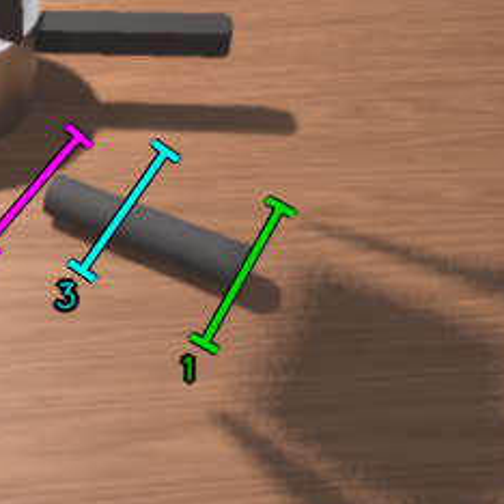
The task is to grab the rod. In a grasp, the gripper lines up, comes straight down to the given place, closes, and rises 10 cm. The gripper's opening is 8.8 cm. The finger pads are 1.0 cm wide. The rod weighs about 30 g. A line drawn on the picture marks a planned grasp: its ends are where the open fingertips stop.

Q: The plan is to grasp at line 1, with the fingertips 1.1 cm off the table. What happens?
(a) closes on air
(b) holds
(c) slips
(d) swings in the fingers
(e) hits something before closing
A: b
